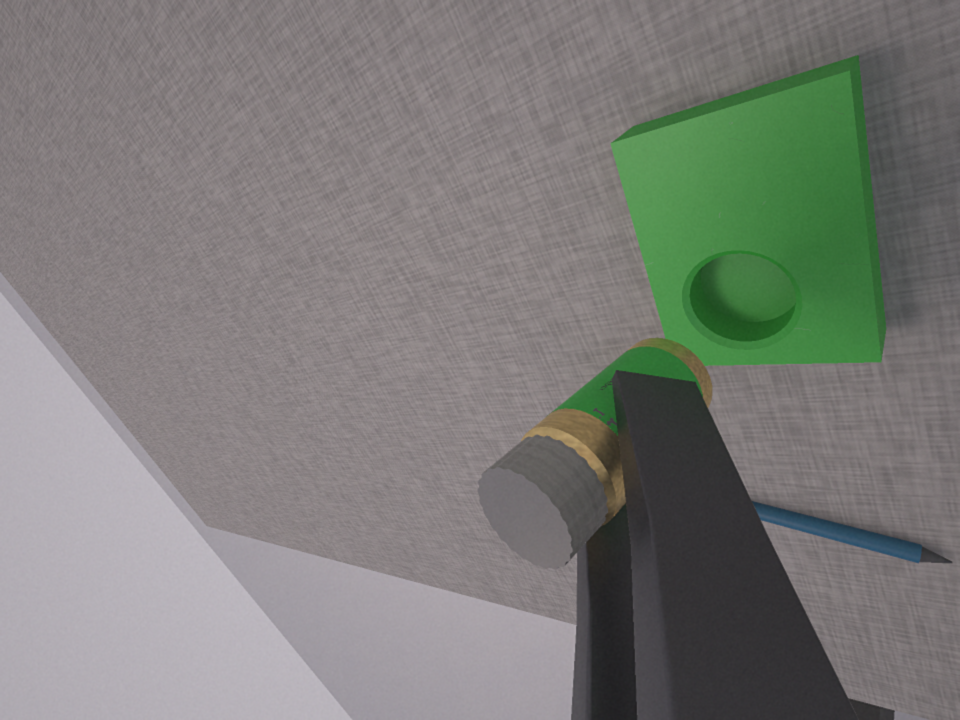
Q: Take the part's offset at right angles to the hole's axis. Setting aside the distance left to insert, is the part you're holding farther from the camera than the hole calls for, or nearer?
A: Nearer
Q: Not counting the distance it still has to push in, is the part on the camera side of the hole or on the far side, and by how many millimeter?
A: On the camera side, 4.8 mm.
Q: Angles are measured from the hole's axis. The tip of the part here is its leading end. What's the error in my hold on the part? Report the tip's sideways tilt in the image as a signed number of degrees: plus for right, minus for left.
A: 10°
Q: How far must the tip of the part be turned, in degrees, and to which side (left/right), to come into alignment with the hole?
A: 10 degrees, left
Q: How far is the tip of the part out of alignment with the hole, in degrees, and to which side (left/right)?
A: 10 degrees, right
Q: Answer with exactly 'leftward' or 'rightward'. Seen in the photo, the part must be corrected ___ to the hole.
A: rightward
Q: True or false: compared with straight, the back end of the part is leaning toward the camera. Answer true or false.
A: true
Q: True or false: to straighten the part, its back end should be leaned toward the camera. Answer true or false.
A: false
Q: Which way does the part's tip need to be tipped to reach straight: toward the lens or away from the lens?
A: Toward the lens, by 3°.
